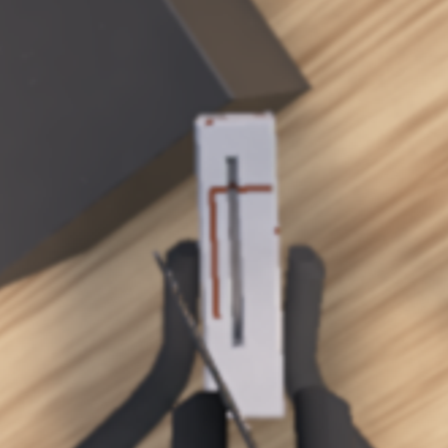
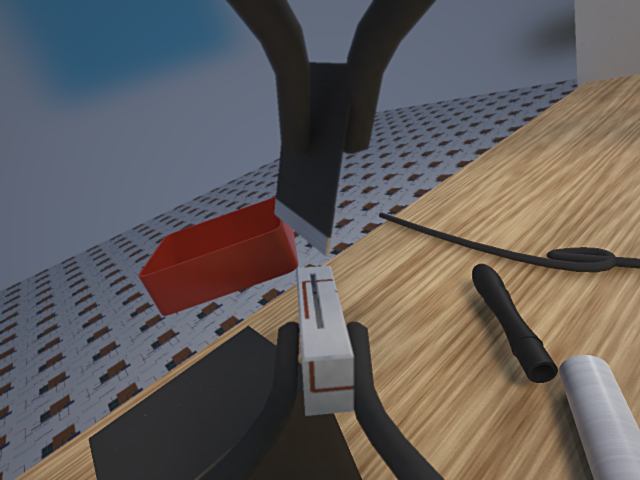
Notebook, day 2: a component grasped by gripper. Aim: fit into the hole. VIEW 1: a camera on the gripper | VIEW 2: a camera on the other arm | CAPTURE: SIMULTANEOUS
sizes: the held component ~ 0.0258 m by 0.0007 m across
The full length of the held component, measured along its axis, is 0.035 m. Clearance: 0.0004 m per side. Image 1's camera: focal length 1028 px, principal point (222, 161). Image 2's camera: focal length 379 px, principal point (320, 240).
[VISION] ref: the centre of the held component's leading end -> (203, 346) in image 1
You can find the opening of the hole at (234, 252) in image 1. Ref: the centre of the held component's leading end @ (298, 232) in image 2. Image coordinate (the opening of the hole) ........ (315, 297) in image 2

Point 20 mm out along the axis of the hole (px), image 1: (233, 283)
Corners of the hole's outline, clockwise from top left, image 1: (225, 157), (236, 157), (243, 346), (232, 347)
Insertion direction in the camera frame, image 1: [0.02, -0.10, 1.00]
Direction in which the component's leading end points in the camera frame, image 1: [-0.14, -0.08, 0.99]
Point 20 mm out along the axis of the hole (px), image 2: (313, 227)
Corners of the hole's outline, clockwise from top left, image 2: (309, 274), (314, 273), (323, 327), (317, 328)
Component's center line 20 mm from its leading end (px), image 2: (308, 143)
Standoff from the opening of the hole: 21.8 mm
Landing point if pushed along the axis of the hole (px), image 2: (302, 313)
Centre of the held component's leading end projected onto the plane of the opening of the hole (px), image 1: (209, 303)

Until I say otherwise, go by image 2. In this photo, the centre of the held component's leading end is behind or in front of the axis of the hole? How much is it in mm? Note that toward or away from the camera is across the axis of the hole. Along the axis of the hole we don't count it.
7.1 mm in front

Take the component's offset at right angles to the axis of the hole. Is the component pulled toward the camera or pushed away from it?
pulled

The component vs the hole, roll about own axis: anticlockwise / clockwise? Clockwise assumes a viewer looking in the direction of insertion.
Anticlockwise

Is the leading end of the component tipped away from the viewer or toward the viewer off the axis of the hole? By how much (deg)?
1° toward

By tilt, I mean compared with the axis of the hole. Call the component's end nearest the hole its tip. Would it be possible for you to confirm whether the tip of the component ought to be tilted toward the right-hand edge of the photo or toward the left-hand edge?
It ought to be tilted toward the right-hand edge.

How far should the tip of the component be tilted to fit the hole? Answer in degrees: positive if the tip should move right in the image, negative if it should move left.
+9°

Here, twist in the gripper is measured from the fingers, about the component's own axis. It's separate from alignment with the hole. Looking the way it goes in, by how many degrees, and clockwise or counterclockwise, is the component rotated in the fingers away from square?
It's rotated 24° counterclockwise away from square.

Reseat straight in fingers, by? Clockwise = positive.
+24°

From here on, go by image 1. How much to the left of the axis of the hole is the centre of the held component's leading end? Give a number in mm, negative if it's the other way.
3.5
